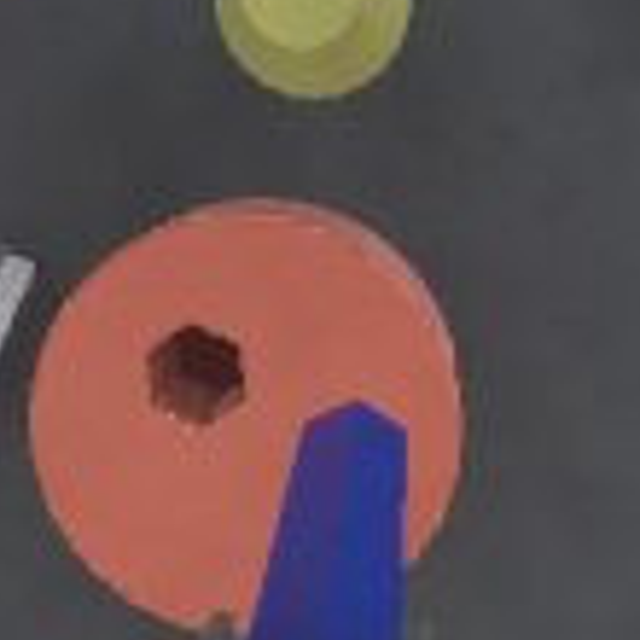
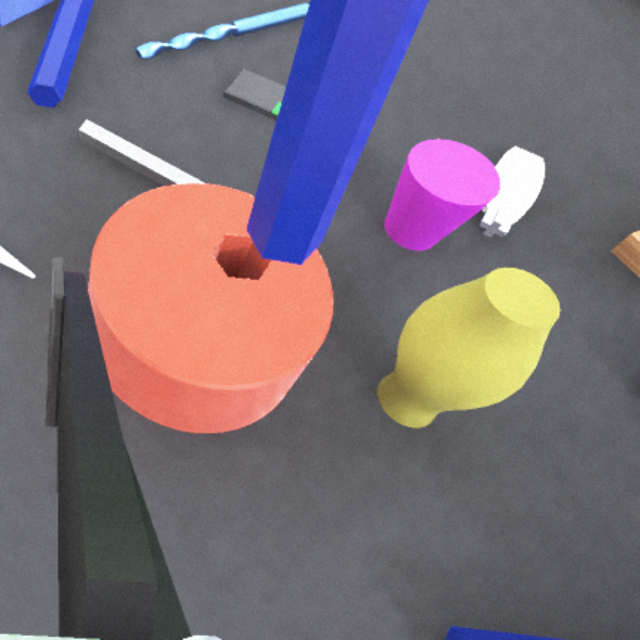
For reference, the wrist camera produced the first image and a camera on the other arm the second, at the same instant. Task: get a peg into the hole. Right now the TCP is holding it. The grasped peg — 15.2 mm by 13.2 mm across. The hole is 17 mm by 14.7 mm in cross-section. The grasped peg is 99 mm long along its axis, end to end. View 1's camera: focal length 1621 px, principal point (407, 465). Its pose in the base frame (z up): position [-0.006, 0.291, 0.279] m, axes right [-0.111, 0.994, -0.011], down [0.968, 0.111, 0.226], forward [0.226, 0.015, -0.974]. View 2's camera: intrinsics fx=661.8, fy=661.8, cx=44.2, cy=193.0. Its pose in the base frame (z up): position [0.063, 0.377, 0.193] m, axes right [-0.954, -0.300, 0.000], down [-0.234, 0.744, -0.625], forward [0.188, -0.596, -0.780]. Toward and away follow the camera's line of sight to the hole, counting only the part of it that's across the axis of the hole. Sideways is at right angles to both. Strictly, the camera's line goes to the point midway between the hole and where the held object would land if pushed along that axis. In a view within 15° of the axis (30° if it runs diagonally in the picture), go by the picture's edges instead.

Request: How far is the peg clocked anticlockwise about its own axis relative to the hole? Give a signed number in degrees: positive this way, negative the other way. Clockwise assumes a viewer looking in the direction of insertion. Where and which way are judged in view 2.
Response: -9.0
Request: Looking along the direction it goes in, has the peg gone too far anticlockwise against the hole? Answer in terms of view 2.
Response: No
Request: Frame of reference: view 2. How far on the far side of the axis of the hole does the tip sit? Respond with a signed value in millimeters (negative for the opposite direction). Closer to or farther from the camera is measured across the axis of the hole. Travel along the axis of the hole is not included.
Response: -26
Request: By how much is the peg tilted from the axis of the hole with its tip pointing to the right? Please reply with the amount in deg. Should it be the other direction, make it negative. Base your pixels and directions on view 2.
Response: 3.7
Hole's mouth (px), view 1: (195, 376)
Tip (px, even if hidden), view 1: (353, 453)
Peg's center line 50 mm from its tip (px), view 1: (333, 601)
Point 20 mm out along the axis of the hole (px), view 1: (176, 401)
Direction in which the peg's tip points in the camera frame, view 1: [0.01, -0.29, 0.96]
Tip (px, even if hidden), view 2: (282, 238)
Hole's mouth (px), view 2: (241, 256)
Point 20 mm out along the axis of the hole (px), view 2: (259, 214)
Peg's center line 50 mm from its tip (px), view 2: (351, 46)
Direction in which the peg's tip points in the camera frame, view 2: [0.07, 0.63, 0.77]
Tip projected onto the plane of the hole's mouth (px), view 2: (233, 337)
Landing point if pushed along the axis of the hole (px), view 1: (366, 388)
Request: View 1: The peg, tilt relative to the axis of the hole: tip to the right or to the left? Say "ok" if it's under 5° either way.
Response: ok
